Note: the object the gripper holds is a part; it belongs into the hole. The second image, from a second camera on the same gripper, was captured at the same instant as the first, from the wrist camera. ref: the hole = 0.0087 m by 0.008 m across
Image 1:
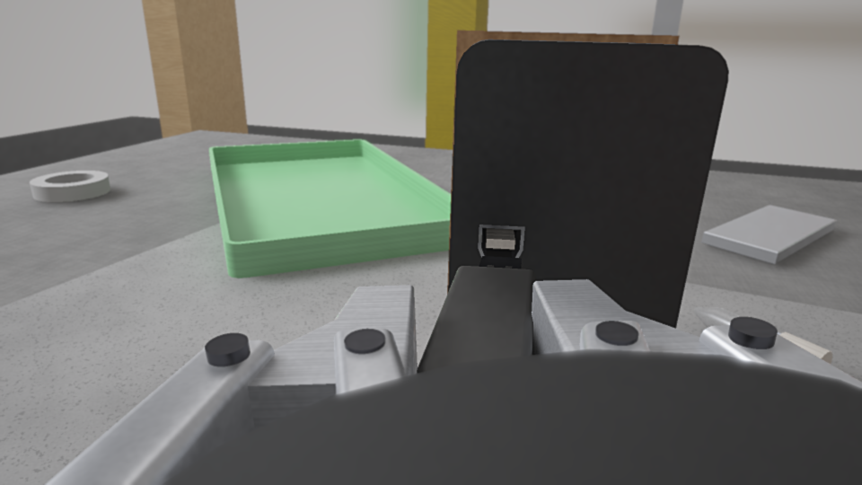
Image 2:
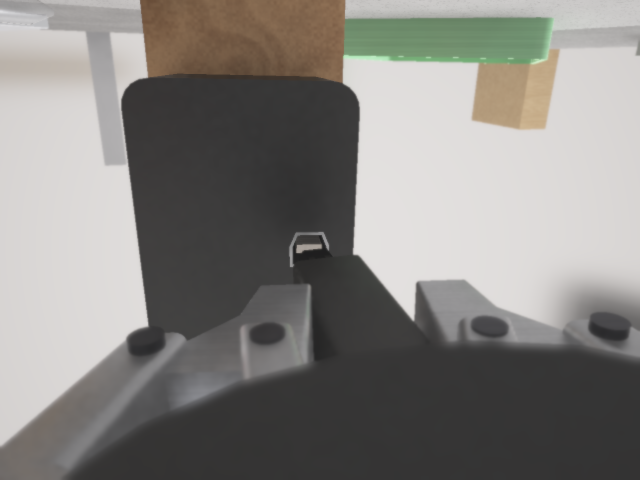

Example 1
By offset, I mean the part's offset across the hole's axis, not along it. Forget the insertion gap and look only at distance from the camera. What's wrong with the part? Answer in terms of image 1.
Too far from the camera.
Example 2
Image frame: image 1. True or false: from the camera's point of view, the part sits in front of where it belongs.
False
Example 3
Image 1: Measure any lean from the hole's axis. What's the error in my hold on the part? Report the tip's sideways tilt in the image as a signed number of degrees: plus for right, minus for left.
7°
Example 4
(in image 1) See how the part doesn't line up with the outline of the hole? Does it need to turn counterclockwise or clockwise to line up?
clockwise
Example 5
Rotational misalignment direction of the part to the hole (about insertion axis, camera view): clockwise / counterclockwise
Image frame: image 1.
counterclockwise
